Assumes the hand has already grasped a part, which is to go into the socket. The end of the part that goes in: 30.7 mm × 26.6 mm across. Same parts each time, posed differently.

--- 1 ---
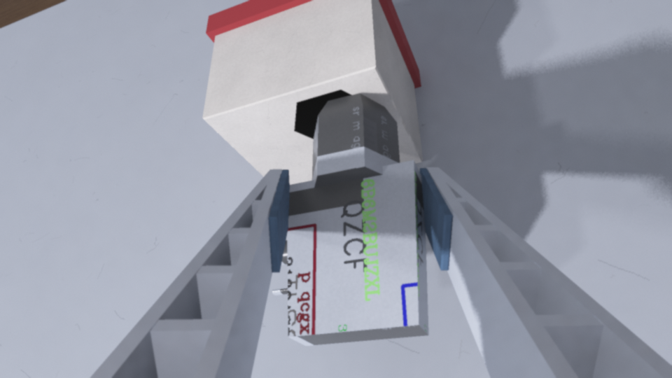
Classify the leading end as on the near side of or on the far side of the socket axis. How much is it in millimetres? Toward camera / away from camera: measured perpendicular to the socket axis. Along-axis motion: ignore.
Near side, 3.5 mm
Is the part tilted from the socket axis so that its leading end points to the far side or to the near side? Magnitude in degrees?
Near side, 0.8°
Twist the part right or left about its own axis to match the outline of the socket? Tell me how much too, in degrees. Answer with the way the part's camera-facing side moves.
Left, 1.7°
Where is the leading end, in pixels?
[353, 114]
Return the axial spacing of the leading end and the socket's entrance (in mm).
0.3 mm

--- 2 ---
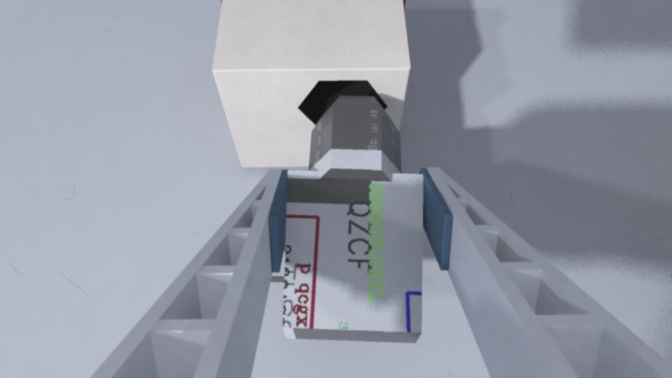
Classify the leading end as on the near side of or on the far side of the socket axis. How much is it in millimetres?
Near side, 2.1 mm
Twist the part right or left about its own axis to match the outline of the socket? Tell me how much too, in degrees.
0.0°
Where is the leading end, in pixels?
[356, 114]
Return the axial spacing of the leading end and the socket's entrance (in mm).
5.2 mm

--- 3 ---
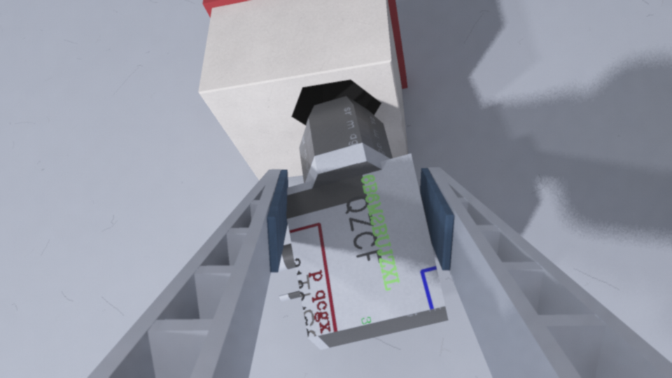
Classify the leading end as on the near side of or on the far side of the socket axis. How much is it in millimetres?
Far side, 2.9 mm
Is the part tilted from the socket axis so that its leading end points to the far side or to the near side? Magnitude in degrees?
Far side, 4.3°
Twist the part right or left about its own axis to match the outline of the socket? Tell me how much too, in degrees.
Right, 1.8°
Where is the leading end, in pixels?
[337, 119]
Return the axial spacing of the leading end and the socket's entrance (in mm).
1.9 mm

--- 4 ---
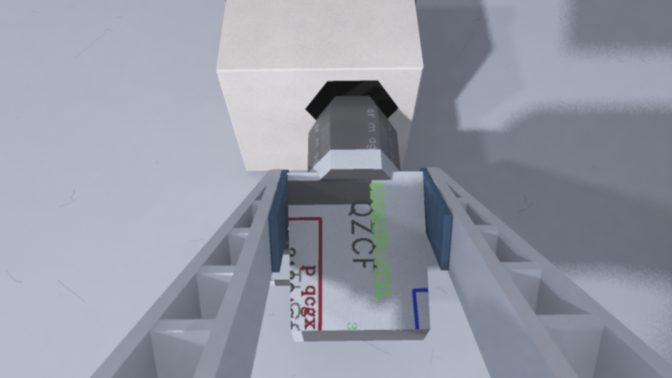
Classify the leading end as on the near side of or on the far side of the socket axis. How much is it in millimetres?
Far side, 3.2 mm
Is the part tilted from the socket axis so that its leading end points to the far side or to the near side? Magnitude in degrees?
0.0°
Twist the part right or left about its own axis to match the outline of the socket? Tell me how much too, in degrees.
Left, 0.2°
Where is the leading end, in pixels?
[352, 114]
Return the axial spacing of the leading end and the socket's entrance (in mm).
0.2 mm
